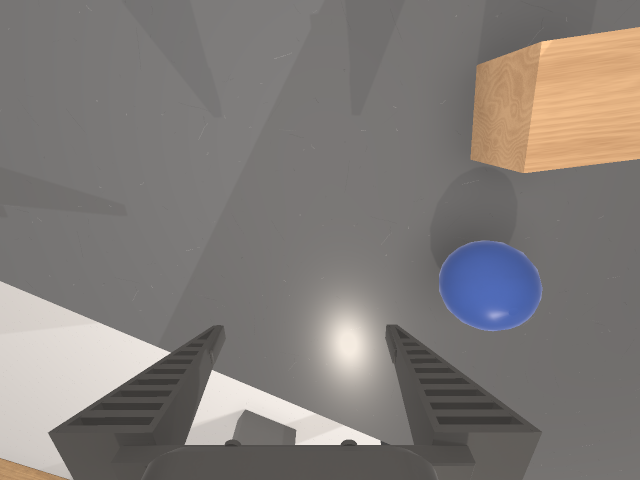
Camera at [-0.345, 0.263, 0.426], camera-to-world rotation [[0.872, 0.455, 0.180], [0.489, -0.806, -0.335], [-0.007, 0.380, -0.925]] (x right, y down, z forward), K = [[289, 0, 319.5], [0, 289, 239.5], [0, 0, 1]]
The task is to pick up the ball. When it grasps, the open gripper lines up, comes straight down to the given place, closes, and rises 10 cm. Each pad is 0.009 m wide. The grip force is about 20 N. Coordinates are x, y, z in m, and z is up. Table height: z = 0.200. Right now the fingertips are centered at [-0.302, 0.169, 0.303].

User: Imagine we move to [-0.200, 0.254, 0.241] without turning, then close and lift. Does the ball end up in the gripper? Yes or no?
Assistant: No
